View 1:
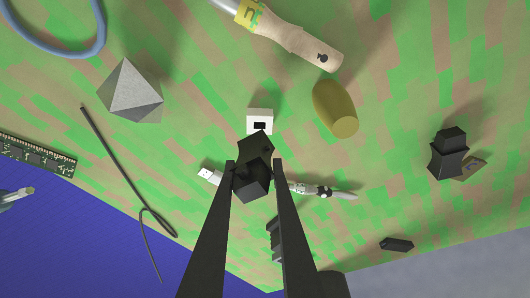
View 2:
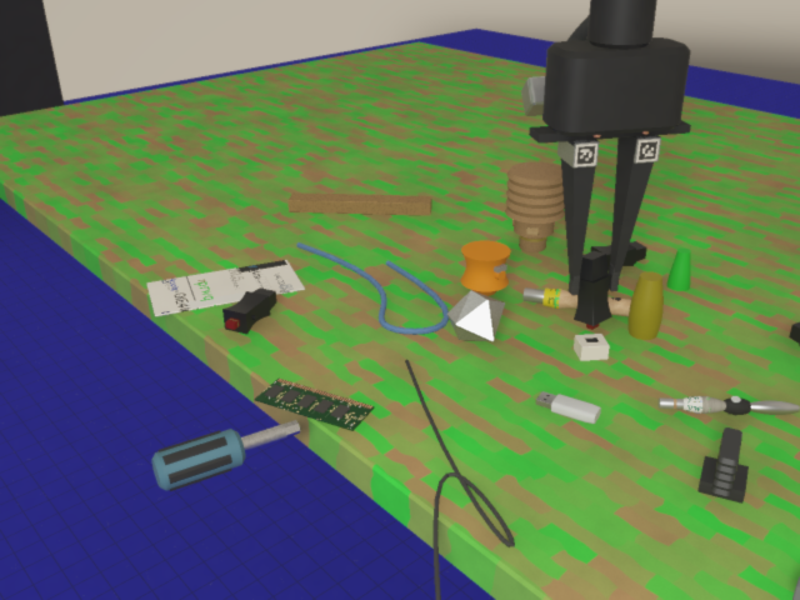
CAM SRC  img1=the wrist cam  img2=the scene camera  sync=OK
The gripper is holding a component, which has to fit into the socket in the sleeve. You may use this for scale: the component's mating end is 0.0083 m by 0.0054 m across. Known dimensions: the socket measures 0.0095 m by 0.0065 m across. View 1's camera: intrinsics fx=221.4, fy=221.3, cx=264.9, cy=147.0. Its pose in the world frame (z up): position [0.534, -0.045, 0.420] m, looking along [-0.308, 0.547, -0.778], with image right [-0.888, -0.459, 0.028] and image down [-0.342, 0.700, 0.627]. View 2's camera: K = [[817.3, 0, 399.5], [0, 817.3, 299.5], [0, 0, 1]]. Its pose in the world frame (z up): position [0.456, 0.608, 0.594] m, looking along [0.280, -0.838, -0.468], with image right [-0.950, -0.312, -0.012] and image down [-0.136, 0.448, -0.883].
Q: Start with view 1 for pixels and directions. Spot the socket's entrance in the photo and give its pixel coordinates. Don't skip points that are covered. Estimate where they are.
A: (259, 125)

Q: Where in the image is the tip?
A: (256, 140)

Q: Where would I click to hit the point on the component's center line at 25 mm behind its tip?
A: (254, 158)

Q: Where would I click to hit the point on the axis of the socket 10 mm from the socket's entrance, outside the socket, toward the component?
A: (259, 132)

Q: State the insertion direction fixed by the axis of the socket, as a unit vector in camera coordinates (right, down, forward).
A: [-0.03, -0.63, 0.78]

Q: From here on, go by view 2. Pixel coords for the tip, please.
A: (592, 327)

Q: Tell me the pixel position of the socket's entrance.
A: (592, 340)

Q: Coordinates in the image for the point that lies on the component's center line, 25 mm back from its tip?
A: (592, 297)

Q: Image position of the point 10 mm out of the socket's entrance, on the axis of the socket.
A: (593, 329)

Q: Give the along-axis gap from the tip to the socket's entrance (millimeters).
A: 14.1

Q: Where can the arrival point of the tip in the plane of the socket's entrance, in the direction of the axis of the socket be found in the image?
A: (591, 343)

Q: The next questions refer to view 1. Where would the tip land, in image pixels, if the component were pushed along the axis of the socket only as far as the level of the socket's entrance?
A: (256, 129)

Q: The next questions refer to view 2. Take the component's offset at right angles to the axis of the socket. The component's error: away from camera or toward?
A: Toward the camera.

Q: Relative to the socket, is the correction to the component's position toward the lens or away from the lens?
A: Away from the lens

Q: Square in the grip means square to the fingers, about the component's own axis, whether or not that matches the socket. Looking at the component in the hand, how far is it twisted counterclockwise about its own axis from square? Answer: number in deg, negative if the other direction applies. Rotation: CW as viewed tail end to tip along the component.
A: 29

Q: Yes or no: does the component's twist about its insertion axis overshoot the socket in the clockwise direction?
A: No

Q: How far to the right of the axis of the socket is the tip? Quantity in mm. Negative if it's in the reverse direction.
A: -0.5

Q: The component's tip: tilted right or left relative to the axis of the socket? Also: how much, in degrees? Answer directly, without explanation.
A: 6° right

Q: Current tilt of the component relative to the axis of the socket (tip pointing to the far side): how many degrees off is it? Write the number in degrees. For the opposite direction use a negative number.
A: -4

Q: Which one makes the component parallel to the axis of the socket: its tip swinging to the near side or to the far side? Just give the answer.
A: far side
